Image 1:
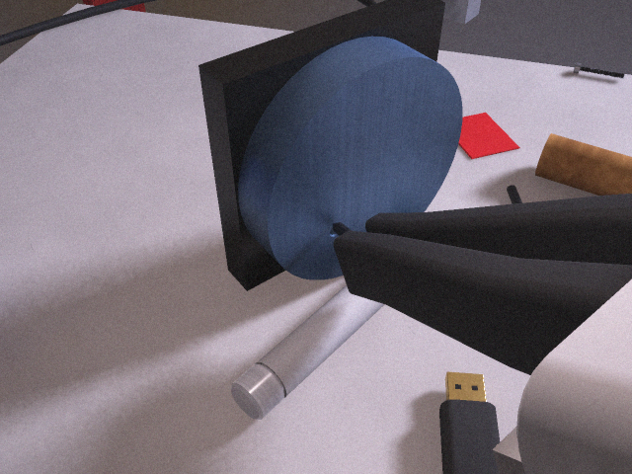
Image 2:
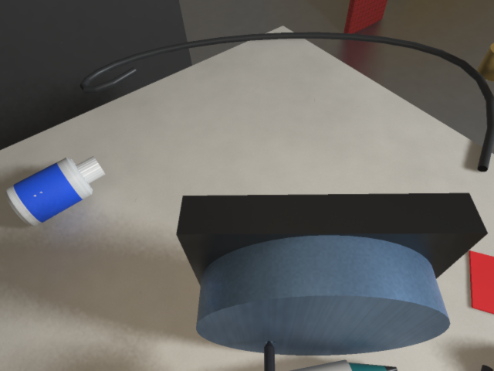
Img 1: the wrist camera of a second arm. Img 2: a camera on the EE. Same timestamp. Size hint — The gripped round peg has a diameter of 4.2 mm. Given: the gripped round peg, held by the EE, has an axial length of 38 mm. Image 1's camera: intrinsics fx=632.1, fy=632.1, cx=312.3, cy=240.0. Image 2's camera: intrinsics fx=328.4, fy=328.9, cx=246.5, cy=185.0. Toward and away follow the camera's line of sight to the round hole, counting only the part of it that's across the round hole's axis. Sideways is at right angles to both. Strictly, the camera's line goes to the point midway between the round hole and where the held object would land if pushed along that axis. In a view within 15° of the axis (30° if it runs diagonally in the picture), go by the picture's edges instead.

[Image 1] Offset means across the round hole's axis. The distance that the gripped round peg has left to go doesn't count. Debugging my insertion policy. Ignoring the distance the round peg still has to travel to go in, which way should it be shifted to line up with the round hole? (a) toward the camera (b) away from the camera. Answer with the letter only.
b

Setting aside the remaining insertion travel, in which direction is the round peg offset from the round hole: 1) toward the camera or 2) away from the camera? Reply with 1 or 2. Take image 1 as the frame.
1

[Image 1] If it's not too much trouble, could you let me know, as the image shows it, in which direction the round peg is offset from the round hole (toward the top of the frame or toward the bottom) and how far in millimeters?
Toward the top of the frame, 1 mm

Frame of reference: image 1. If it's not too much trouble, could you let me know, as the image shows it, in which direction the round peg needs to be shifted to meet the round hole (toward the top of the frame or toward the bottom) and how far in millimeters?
Toward the bottom of the frame, 1 mm

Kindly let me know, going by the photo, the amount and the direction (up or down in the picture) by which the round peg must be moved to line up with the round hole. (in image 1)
Down, 1 mm
